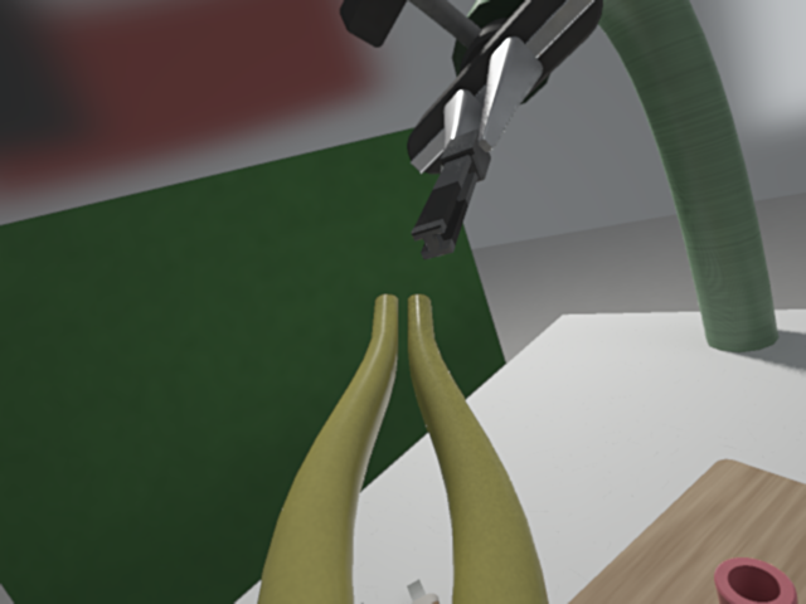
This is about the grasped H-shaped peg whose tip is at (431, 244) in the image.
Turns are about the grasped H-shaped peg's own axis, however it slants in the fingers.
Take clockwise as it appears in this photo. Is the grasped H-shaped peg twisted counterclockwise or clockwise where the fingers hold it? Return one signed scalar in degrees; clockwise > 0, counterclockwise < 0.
23
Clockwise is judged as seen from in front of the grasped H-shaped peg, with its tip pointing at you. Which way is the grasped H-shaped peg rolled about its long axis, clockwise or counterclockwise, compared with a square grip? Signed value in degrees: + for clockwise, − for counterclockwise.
23
